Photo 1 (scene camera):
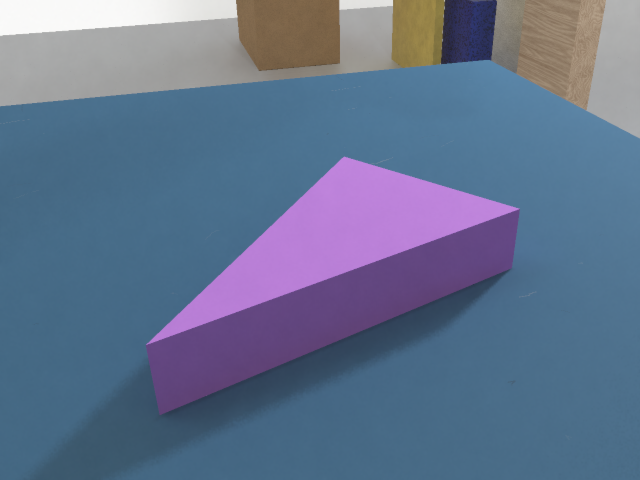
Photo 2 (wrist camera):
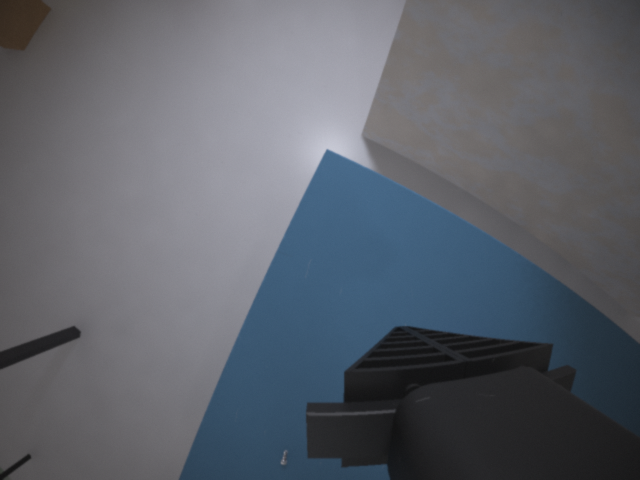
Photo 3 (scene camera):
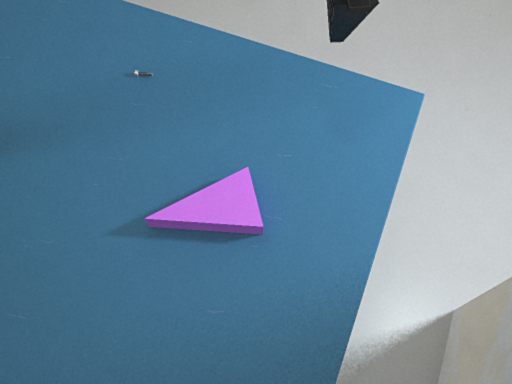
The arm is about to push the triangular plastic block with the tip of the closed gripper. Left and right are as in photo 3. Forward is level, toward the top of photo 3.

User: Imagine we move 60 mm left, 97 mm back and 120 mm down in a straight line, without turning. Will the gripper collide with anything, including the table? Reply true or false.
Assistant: false
